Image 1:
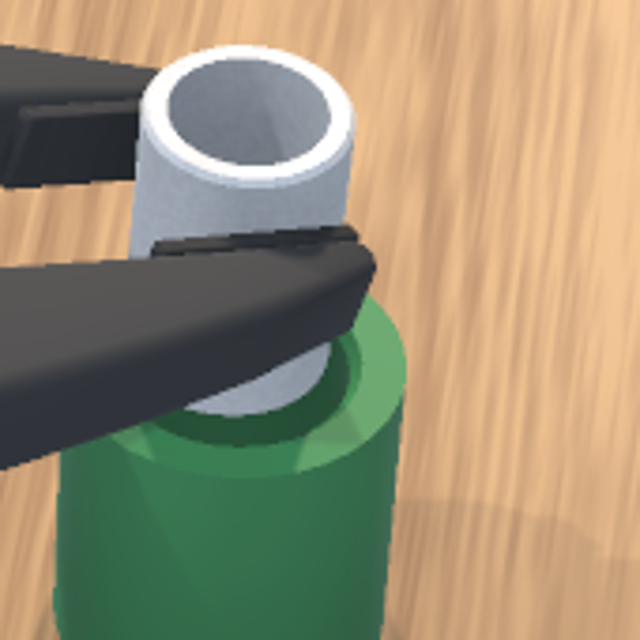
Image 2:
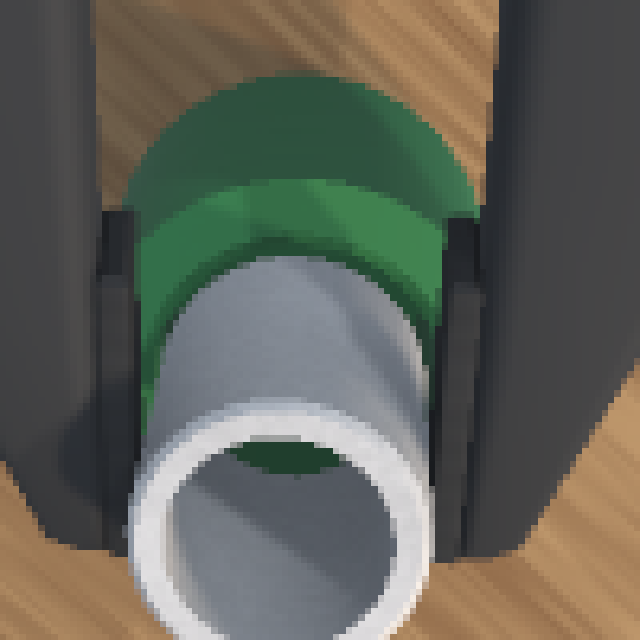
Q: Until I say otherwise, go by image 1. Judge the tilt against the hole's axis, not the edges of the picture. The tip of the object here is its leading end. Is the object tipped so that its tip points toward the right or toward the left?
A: Its tip points toward the left.
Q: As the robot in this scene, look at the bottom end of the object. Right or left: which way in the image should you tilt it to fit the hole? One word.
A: right
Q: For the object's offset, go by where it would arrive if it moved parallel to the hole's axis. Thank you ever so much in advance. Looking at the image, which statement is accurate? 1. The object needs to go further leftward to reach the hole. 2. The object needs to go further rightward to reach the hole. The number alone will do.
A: 2
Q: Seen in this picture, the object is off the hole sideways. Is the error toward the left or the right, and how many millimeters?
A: Toward the left, 0.9 mm
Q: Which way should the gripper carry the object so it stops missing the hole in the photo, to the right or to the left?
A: It should carry it to the right.
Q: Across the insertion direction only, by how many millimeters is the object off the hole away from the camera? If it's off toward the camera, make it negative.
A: -1.1 mm
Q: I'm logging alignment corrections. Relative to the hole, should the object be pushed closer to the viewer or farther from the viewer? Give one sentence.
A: It should be pushed farther from the viewer.
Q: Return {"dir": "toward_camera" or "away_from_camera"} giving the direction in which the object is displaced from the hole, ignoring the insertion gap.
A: {"dir": "toward_camera"}
